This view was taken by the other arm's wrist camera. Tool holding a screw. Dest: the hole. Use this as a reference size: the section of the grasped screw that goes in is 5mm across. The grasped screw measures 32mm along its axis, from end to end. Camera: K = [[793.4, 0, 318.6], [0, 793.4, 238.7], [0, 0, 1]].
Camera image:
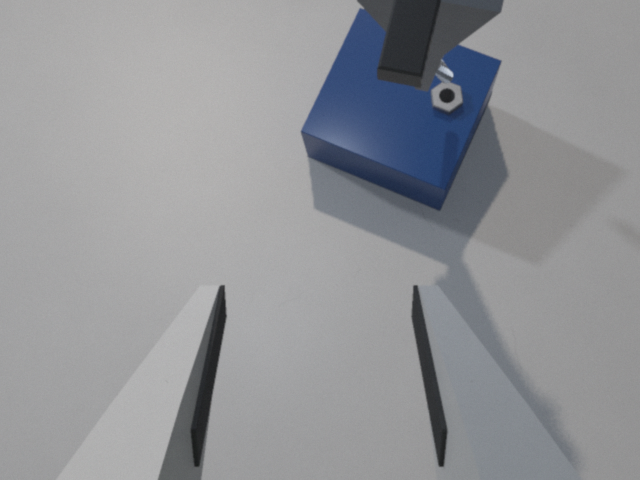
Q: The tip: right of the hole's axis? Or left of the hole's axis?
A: Left
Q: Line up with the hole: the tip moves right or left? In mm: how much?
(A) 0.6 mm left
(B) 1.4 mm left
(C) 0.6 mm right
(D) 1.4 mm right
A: D
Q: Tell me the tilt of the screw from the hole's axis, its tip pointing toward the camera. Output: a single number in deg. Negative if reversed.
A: -11
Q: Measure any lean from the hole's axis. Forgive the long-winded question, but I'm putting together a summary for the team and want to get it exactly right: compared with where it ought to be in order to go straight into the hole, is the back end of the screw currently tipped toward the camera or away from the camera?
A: Toward
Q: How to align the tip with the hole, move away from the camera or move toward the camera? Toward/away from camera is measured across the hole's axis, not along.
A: Toward
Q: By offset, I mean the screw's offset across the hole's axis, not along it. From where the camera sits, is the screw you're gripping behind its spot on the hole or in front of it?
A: Behind
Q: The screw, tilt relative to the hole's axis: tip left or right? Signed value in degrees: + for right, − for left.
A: +16
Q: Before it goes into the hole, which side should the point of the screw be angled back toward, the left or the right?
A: It should be angled back toward the left.
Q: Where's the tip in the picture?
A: (446, 77)
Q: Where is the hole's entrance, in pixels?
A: (447, 95)
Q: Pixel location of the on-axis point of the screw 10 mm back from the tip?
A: (440, 69)
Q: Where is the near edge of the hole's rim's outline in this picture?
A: (445, 103)
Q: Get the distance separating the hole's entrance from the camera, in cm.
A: 30.8 cm
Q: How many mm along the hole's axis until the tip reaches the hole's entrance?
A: 13.5 mm
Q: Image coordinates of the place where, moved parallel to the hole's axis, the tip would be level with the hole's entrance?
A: (444, 91)
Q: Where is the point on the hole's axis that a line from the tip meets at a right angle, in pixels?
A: (449, 80)
